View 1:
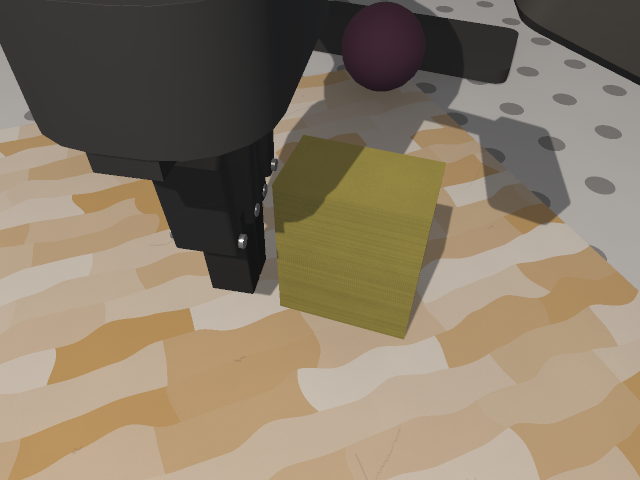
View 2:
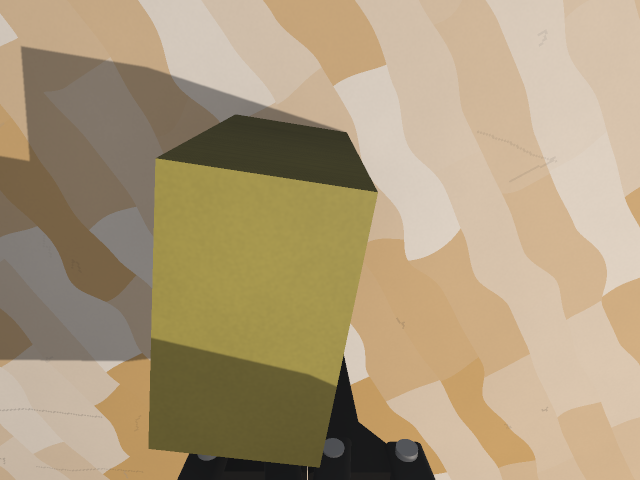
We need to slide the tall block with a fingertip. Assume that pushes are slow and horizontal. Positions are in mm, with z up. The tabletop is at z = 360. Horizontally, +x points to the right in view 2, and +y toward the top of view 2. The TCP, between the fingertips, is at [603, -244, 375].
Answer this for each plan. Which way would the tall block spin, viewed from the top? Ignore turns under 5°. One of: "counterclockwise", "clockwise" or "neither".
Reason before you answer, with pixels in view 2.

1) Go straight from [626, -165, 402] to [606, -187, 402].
Center of mass: [269, 255]
Path: [440, 90] to [324, 216]
Looking along the push, its line passes 1 mm left of the center of mass.
That leaves almost no lever to turn it.
Answer: neither
